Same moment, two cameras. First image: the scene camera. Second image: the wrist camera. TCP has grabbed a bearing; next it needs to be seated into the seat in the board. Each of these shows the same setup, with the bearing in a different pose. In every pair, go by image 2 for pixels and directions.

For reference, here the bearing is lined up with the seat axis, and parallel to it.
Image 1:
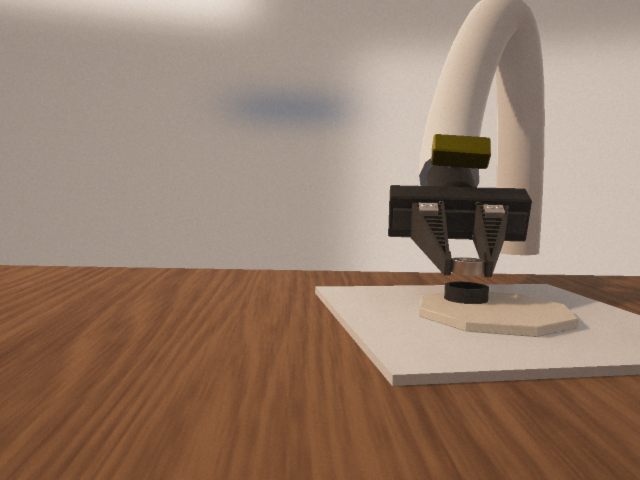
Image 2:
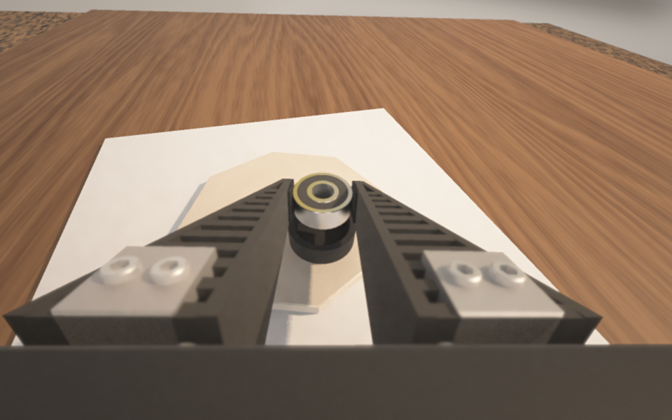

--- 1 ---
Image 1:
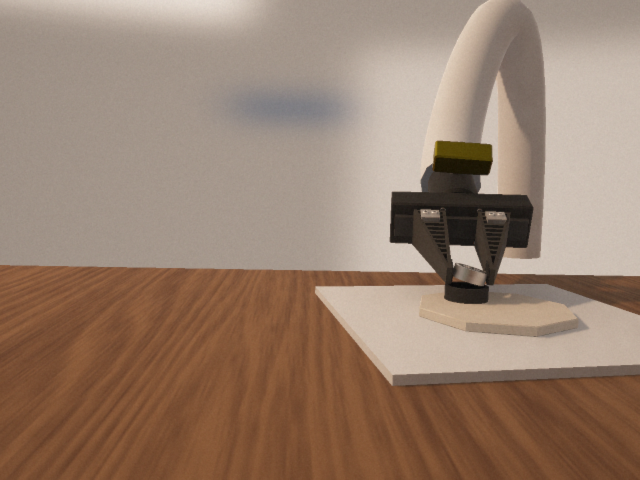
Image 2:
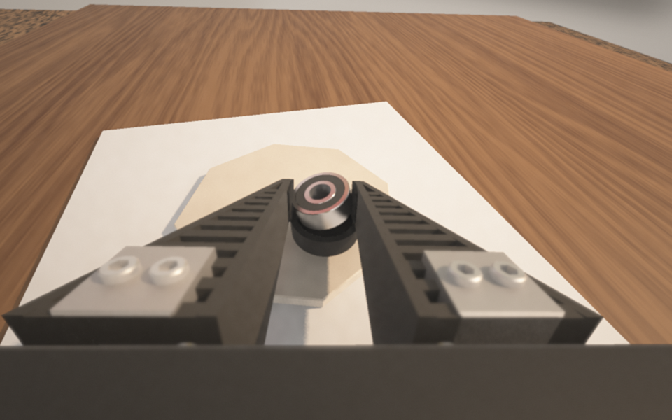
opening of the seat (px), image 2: (325,213)

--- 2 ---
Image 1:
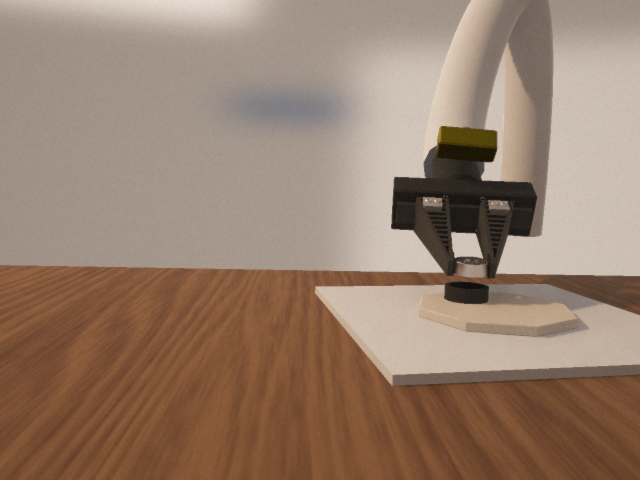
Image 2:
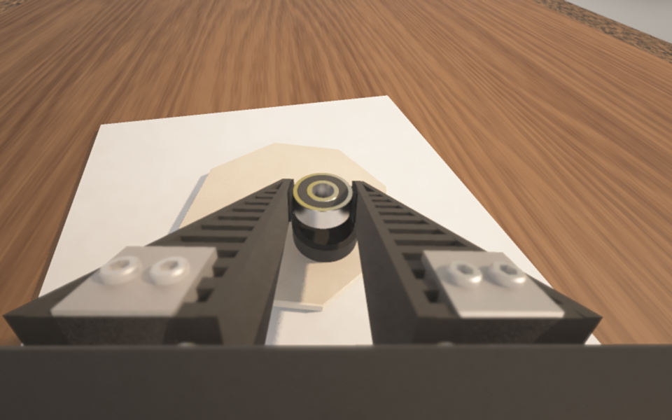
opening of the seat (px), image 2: (326,220)

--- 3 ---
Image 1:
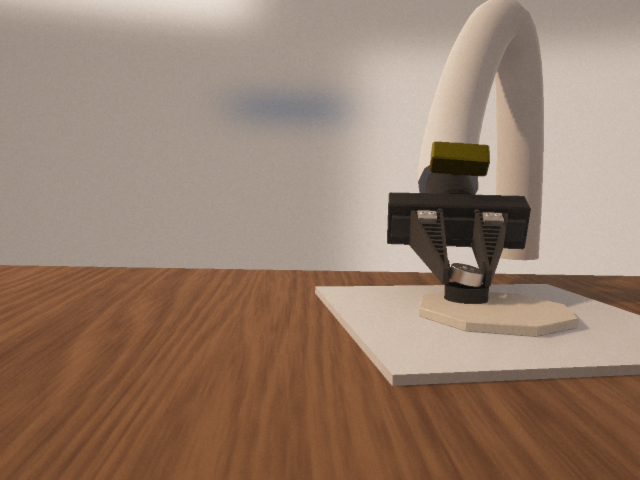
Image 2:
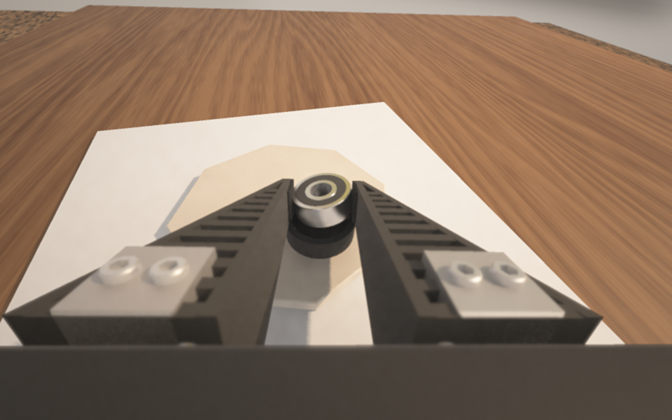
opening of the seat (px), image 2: (320,215)

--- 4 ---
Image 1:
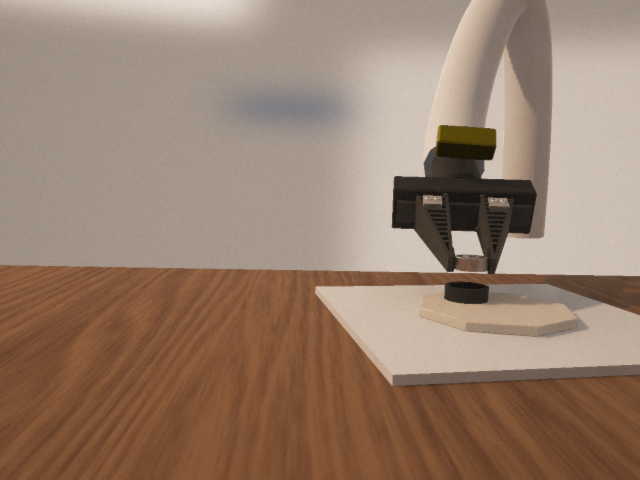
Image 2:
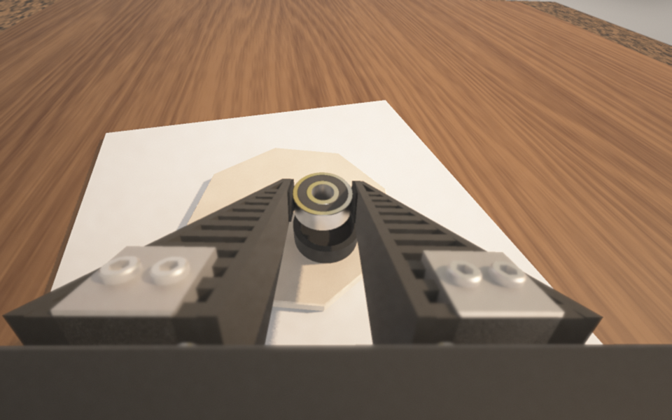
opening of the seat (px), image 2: (326,222)

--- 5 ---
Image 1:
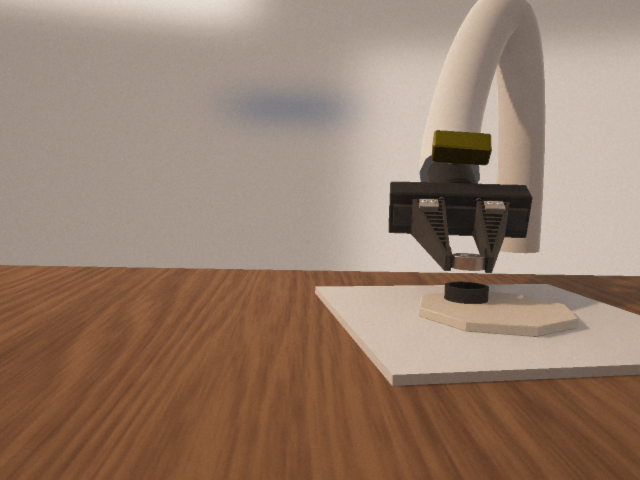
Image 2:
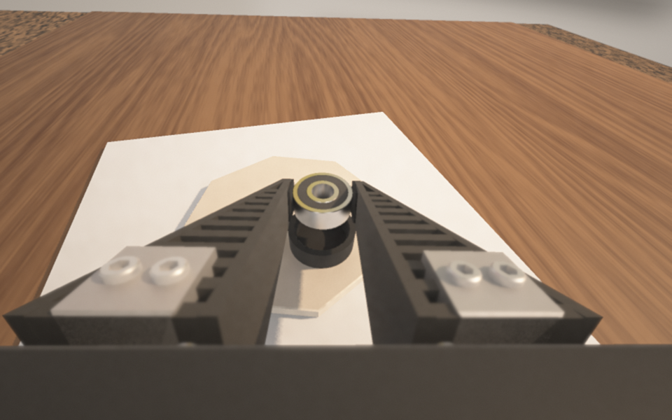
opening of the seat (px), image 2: (322,227)
